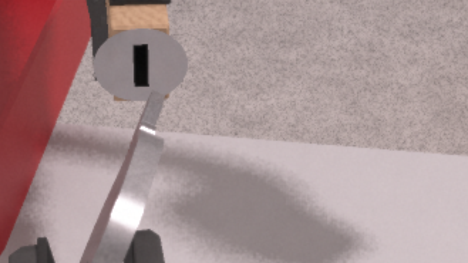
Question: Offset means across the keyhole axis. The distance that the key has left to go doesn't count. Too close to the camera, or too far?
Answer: Too close.

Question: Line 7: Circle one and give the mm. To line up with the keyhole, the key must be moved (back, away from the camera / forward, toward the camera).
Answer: Back, away from the camera, 2 mm

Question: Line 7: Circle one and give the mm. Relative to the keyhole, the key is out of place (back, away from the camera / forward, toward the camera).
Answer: Forward, toward the camera, 2 mm

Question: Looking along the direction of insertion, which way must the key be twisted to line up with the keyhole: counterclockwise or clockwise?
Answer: counterclockwise

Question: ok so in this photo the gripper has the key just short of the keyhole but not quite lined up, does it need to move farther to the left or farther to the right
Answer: farther to the left

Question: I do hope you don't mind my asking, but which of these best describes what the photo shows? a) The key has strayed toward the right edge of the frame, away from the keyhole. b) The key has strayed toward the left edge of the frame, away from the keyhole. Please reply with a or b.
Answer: a

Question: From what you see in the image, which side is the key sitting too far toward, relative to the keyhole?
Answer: The right

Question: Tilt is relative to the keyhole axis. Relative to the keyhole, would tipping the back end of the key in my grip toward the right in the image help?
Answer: Yes

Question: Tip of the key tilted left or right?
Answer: Right

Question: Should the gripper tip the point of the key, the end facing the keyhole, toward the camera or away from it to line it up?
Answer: Toward the camera

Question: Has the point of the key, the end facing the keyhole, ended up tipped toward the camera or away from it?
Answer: Away from it

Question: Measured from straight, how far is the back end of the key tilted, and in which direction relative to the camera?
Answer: 11°, toward the camera
